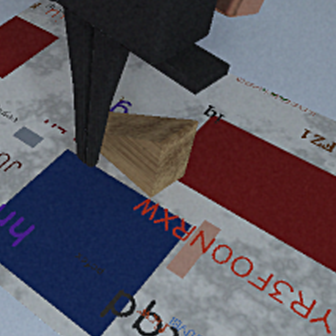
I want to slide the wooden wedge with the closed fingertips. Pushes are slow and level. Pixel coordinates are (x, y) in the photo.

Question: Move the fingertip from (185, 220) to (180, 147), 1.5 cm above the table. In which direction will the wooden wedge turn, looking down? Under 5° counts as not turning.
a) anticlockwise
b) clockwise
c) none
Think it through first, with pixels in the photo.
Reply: In the photo, it goes mostly up.
The center of mass is at (142, 145).
The push's line passes right of the center of mass.
Pushing up, right of the center of mass, turns it counterclockwise.
Answer: a
